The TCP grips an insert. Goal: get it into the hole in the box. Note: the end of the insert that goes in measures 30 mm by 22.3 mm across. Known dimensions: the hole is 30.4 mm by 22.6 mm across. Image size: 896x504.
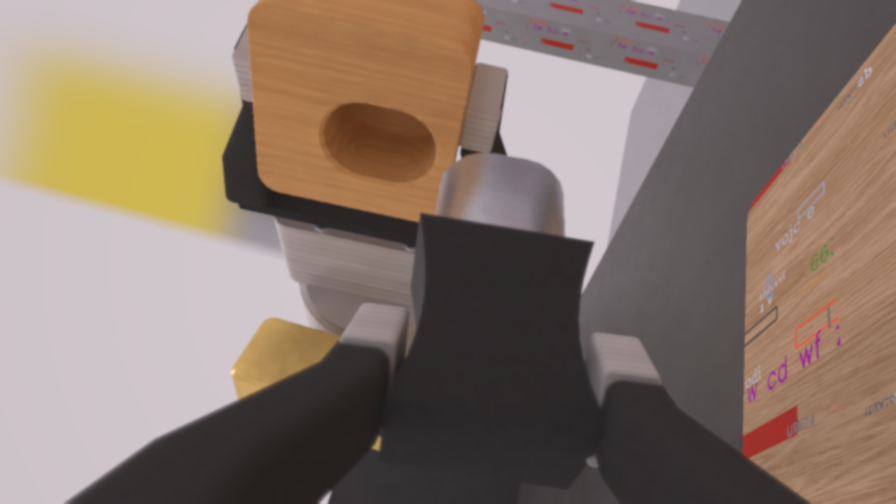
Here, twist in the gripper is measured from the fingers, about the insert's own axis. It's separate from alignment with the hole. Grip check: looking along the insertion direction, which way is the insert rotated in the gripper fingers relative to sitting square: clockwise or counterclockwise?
Clockwise
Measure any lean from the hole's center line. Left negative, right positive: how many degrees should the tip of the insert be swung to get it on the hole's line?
3°
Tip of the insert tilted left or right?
Left
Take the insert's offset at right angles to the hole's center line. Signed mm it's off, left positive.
-32.8 mm
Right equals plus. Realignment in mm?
-32.8 mm
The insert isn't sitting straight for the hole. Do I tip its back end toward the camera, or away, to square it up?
Toward
